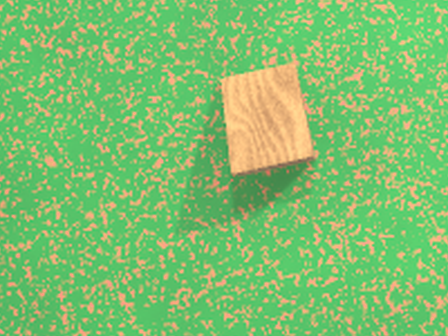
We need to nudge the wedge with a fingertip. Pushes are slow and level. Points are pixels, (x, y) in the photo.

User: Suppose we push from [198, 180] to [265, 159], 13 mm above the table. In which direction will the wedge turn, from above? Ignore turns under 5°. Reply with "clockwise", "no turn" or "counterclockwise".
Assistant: counterclockwise
